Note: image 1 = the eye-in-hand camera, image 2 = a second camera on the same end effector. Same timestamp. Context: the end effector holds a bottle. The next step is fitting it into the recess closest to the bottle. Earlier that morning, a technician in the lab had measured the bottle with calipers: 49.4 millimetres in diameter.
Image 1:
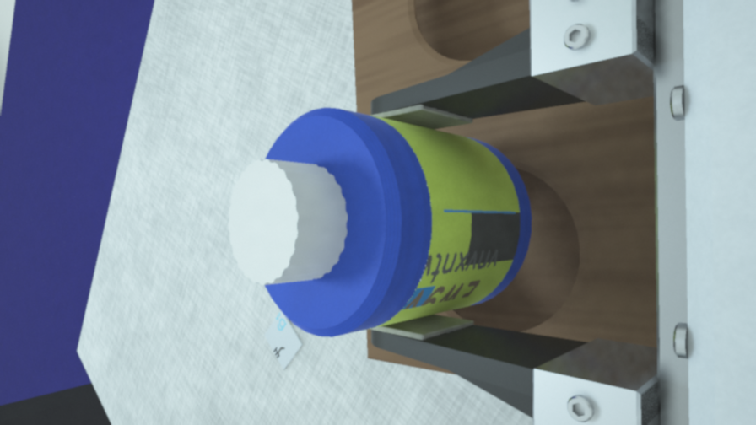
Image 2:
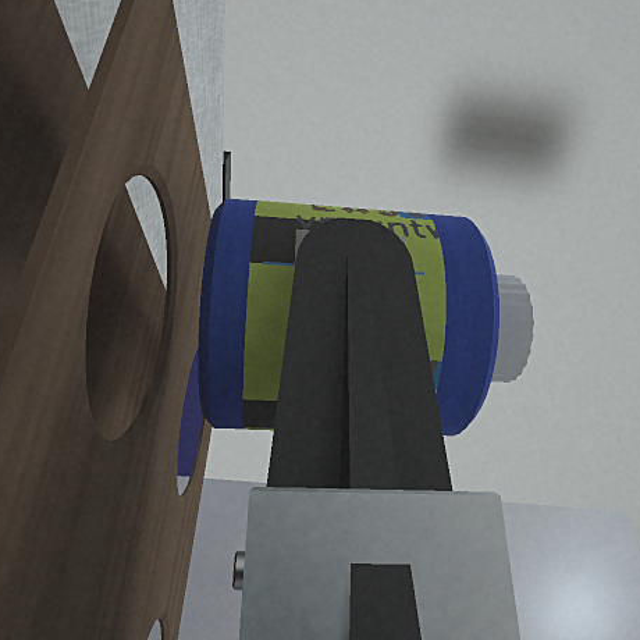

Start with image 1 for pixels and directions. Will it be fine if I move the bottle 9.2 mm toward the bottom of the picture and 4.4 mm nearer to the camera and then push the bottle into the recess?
Not yet. Tilt the bottle's rear end 3° nearer to the camera, pivoting on its leading end. Then make that move, and guide it straight in.
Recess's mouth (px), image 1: [492, 249]
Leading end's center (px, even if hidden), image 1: [456, 221]
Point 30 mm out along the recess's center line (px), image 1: [439, 256]
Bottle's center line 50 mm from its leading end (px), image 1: [327, 221]
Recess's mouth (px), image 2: [142, 308]
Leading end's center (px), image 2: [214, 312]
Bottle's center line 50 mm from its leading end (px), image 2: [436, 324]
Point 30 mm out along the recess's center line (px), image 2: [293, 323]
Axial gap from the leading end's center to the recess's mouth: 12.4 mm
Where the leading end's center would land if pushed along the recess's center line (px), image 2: [156, 306]
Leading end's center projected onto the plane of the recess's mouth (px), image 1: [477, 220]
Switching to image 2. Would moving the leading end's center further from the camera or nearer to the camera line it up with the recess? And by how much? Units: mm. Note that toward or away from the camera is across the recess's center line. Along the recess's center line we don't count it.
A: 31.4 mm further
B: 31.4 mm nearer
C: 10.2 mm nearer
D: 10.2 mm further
C
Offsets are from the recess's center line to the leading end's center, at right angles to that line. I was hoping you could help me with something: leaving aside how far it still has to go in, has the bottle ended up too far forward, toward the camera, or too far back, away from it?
back
